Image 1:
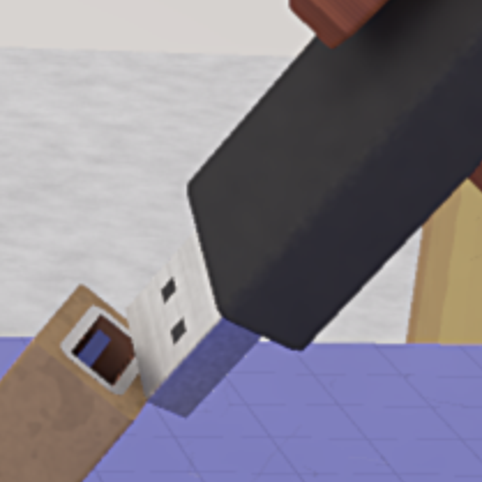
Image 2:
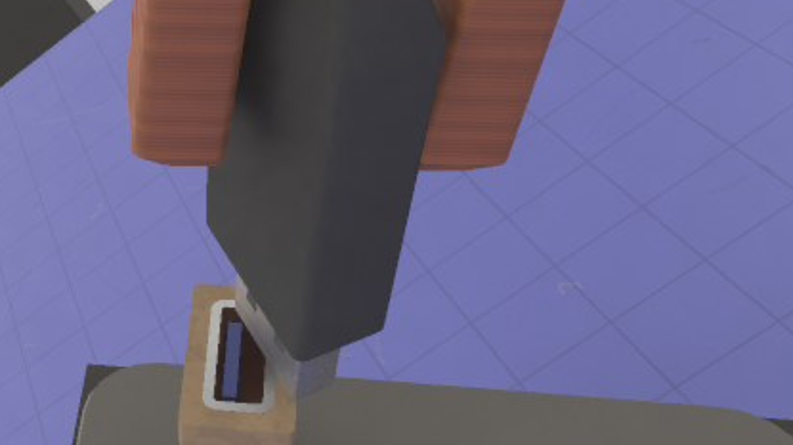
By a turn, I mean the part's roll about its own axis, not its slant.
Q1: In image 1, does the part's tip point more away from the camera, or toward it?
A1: Away
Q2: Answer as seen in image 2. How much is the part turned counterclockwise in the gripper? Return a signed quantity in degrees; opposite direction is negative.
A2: +23
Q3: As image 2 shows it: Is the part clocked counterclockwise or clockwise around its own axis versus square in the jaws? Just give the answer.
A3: Counterclockwise
